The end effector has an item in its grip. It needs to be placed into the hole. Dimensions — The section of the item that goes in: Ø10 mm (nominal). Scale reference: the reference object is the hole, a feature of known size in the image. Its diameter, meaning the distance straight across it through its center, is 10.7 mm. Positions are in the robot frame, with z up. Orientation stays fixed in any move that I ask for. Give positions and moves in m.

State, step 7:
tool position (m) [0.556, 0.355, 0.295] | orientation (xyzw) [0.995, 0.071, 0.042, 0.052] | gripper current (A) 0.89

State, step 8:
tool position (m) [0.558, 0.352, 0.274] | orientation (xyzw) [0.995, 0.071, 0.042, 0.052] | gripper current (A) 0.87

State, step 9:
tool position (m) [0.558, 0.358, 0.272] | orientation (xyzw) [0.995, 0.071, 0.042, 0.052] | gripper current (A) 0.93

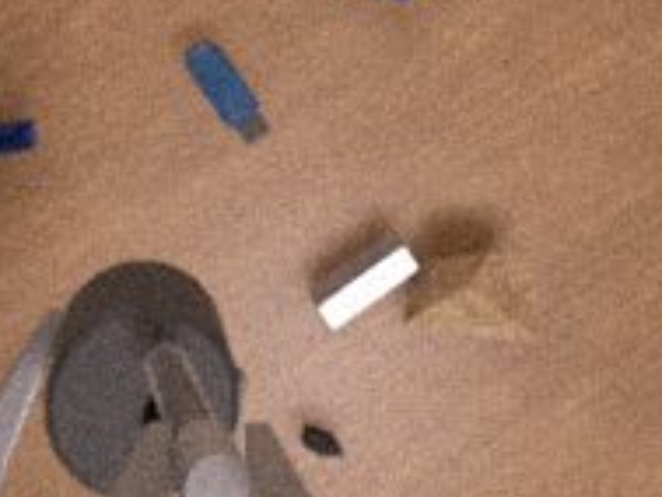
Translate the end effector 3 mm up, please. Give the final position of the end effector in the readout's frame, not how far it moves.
[0.558, 0.358, 0.275]
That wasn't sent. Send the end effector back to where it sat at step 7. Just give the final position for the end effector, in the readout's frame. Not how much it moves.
[0.556, 0.355, 0.295]
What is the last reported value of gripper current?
0.93 A
